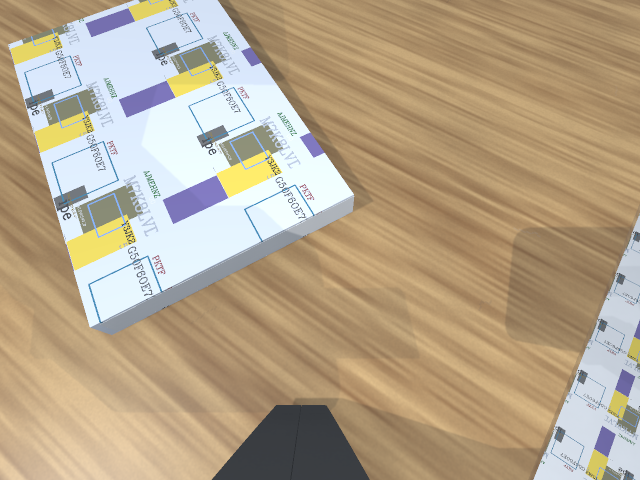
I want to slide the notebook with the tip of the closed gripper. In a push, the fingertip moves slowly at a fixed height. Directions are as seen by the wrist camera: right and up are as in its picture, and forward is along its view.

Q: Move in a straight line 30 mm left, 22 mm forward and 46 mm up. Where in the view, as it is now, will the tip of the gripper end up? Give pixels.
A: (213, 239)

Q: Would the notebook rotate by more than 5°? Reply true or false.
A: false
